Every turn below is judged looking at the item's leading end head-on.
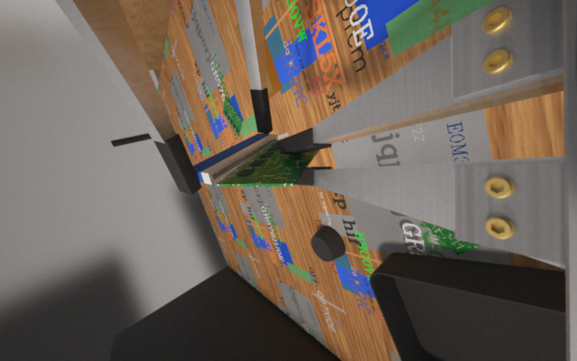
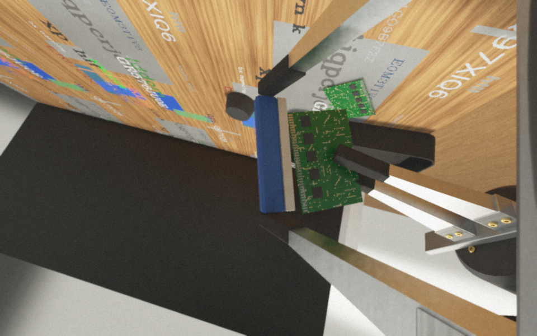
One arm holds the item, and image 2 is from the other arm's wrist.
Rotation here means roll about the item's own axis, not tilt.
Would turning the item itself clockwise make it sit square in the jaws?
no

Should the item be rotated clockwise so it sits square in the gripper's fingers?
no
